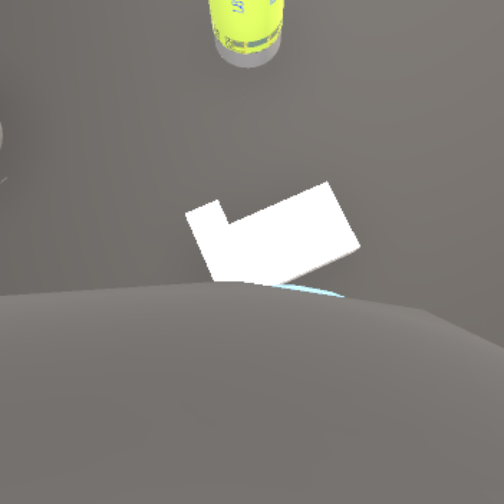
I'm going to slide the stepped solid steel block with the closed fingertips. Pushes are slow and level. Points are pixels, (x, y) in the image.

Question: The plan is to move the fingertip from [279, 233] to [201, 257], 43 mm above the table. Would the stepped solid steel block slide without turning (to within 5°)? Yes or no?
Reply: Yes

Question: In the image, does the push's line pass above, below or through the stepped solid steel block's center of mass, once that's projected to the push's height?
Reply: Through it

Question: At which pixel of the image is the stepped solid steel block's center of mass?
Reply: [259, 249]

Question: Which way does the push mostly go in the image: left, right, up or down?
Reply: left
